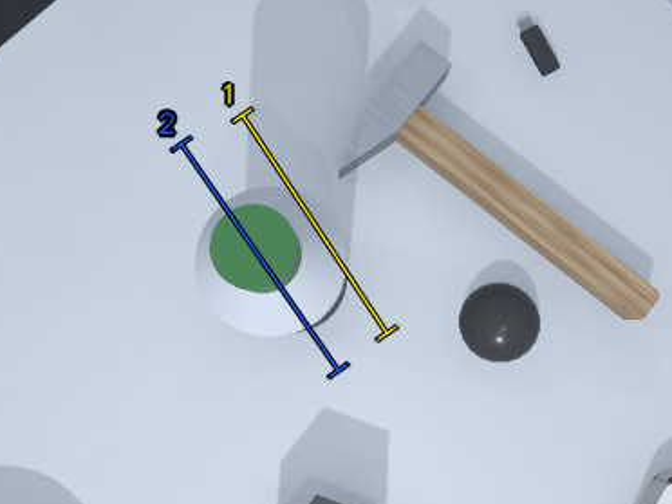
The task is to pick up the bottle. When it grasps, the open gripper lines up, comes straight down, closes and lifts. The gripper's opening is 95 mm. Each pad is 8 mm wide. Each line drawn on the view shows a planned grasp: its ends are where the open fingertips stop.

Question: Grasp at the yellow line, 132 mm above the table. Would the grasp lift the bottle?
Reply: No
